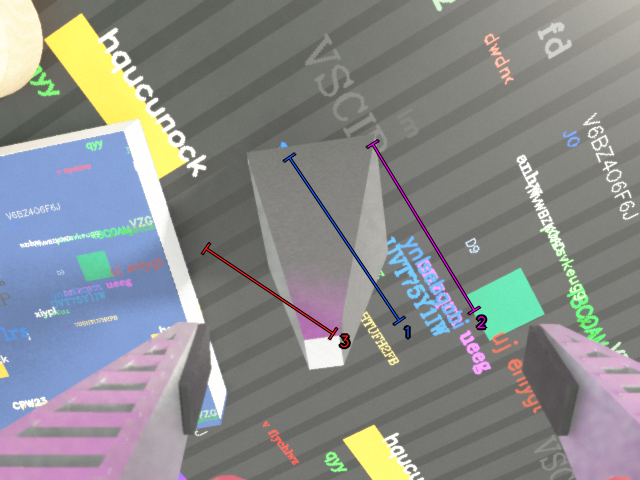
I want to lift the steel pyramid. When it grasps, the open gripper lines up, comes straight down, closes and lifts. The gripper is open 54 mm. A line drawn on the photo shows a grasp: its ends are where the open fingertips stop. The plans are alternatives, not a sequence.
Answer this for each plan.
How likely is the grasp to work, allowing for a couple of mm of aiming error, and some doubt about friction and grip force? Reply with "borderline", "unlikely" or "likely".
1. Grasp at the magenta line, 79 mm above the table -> unlikely
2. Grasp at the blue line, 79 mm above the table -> unlikely
